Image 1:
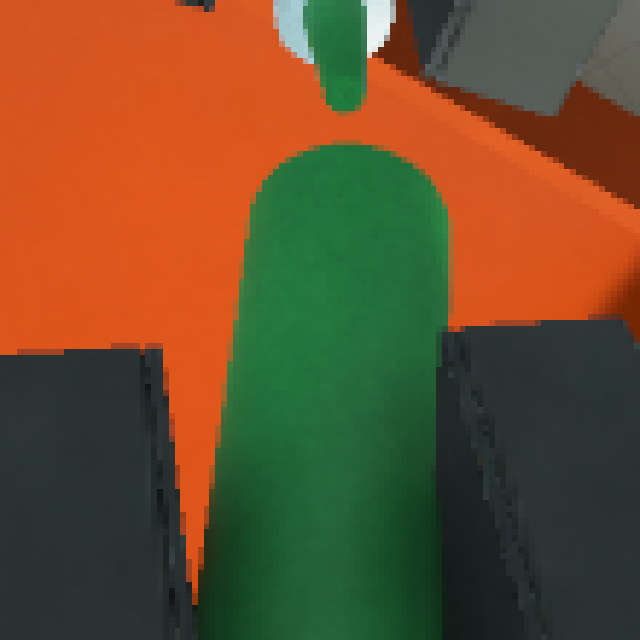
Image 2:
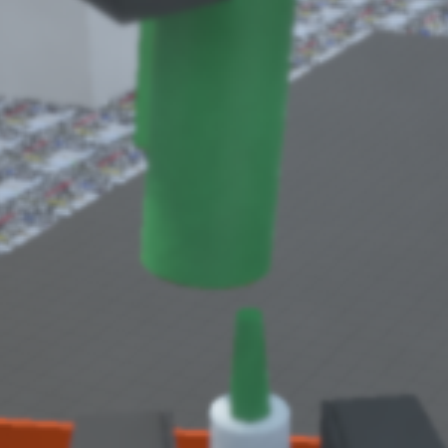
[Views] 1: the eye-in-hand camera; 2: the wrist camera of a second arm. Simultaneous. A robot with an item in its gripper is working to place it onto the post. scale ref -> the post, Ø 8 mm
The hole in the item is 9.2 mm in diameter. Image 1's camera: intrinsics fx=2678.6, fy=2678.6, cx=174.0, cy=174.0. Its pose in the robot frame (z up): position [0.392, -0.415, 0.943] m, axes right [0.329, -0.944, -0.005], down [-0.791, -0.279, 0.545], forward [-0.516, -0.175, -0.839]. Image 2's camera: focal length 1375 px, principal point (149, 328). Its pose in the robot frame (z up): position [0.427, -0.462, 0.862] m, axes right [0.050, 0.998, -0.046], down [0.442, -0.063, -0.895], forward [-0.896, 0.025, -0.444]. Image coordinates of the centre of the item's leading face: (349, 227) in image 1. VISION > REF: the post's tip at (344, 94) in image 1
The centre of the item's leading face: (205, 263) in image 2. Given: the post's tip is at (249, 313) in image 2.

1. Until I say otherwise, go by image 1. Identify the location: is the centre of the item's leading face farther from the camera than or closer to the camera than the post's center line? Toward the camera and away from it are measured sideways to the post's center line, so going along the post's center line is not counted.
Farther

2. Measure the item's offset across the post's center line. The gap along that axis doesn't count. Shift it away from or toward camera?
Toward
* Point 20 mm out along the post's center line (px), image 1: (369, 279)
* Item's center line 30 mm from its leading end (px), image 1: (324, 545)
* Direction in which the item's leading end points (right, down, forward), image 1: [0.10, -0.51, 0.85]
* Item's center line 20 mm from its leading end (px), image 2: (221, 51)
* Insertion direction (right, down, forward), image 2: [0.04, 0.87, 0.49]
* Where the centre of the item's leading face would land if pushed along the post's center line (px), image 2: (205, 276)
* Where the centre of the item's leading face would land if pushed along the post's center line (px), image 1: (347, 216)

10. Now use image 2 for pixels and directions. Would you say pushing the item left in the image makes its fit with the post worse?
Yes

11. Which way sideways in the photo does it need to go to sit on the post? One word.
right
